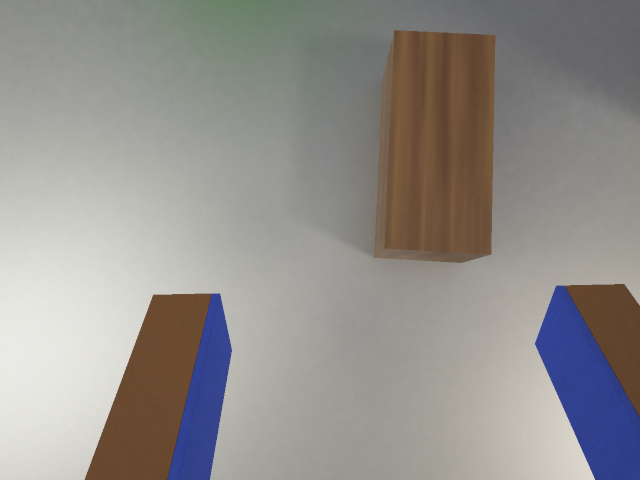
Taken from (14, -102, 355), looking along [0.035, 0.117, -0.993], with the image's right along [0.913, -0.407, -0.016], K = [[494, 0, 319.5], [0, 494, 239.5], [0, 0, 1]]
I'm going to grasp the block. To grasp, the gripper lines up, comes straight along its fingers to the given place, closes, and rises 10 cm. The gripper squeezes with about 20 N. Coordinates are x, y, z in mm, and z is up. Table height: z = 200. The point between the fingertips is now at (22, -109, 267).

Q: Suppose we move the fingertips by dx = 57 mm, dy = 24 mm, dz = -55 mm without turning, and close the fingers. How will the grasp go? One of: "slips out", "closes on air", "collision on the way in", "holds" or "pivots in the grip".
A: collision on the way in
